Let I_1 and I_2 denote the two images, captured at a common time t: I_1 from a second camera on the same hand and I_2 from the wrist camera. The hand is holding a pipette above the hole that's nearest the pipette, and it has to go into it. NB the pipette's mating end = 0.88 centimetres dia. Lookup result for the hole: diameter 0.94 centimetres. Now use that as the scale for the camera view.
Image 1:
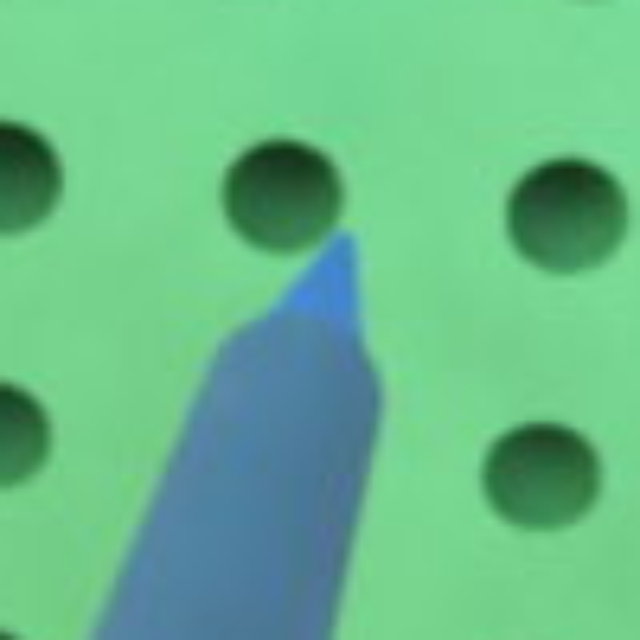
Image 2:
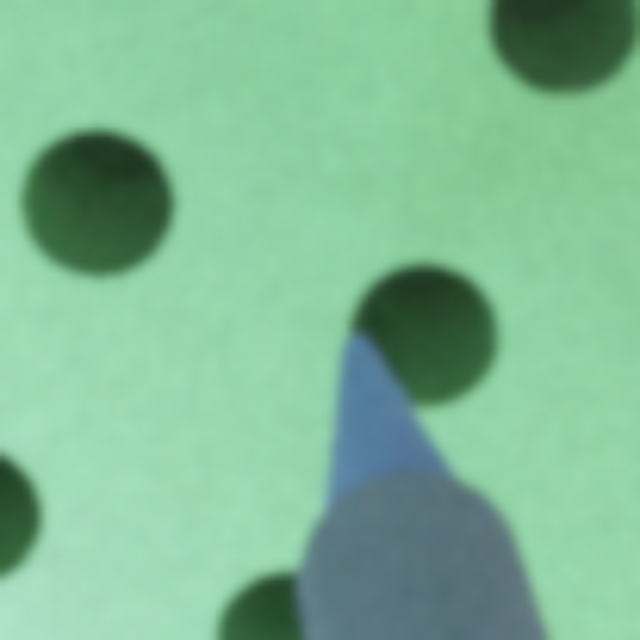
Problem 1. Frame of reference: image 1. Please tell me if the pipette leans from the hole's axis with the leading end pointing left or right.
right
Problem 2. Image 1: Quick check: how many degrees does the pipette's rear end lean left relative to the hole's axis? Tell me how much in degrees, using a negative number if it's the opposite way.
6
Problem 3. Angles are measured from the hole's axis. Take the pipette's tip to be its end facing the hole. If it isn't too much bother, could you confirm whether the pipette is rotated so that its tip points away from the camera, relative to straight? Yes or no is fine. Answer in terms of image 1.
Yes
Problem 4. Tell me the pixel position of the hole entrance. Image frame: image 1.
[282, 197]
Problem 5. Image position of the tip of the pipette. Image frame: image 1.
[343, 242]
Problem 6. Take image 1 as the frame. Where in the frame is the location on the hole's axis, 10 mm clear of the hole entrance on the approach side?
[280, 241]
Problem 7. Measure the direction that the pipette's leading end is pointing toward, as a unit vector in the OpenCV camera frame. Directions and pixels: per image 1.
[0.19, -0.21, 0.96]
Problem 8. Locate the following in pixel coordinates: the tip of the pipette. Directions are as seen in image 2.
[355, 349]
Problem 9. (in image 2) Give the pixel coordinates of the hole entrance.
[424, 336]
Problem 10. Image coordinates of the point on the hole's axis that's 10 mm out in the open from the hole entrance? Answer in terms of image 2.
[429, 375]
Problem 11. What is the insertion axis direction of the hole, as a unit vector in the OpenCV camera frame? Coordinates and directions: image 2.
[-0.07, -0.23, 0.97]
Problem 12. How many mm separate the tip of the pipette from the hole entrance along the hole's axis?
9.9 mm
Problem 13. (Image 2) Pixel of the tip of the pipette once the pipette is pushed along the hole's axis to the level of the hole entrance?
[354, 311]
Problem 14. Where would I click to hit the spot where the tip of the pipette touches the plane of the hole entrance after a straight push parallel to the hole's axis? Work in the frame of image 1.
[342, 198]
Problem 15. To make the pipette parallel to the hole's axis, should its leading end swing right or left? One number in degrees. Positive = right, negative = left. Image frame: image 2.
4
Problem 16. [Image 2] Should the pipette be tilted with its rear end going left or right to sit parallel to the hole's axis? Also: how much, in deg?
left, 4 degrees
